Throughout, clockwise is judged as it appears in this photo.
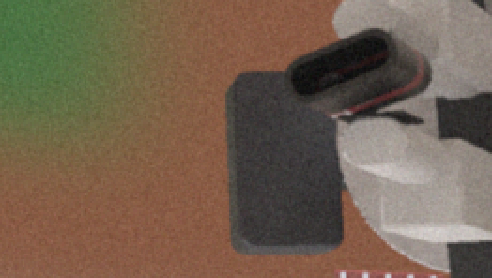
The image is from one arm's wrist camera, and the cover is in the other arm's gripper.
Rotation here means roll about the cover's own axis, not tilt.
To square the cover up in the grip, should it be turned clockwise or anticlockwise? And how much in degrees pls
16° clockwise

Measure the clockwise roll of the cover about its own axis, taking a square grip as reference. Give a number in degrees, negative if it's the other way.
-16
